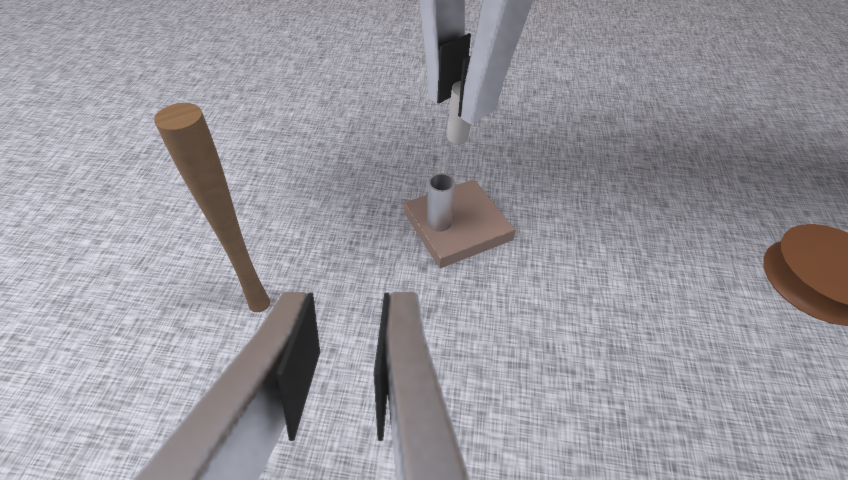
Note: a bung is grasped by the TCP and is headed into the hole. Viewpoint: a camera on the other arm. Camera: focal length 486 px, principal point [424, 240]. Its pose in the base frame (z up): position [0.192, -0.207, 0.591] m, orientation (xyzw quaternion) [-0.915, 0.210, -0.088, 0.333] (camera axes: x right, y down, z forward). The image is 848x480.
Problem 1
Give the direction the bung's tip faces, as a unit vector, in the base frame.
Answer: [-0.01, 0.09, -1.00]
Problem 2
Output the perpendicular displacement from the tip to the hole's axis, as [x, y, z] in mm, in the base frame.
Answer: [-11.3, -3.9, 0.0]
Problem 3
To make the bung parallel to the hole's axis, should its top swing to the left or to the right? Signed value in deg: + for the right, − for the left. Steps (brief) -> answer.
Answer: Tip at [457, 136]
10 mm back along its center line: [459, 124]
If it were straight, that would be at [458, 123]
The difference has a component of 0.9 px to the right
At about 1.64 px/mm, that's 0.9 / 1.64 = 0.5 mm
Its top leans asin(0.5 / 10) = 3° that way, so its tip points to the left
=> -3
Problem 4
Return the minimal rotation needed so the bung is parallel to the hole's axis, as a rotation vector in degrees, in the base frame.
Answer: [-5, -1, 0]
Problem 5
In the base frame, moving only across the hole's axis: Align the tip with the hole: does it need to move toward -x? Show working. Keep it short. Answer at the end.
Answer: Move to the right ≈ -7.6 mm, along [0.85, -0.52, 0.00]
Move away from the viewer ≈ -9.2 mm, along [0.52, 0.85, 0.00]
x: -7.6 × 0.85 + -9.2 × 0.52 = -11.2 mm
=> yes
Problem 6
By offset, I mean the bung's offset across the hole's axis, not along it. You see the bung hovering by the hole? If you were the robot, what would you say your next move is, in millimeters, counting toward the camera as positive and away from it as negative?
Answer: +9.2 mm
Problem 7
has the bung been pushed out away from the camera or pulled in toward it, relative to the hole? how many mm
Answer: pushed out away from the camera, 9.2 mm
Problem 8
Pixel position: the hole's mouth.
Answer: [441, 182]
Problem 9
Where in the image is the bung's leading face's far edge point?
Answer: [457, 129]
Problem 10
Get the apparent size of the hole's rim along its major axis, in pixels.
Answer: 23
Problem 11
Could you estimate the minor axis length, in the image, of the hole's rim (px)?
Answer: 16
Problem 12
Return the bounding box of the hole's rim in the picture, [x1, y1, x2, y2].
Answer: [430, 174, 453, 190]
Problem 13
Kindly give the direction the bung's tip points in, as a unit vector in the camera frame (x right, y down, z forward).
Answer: [-0.07, 0.58, 0.81]
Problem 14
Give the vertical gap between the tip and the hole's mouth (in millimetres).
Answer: 31.2
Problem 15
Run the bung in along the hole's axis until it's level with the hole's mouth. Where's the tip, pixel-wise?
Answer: [453, 173]
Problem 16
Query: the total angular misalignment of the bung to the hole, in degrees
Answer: 5
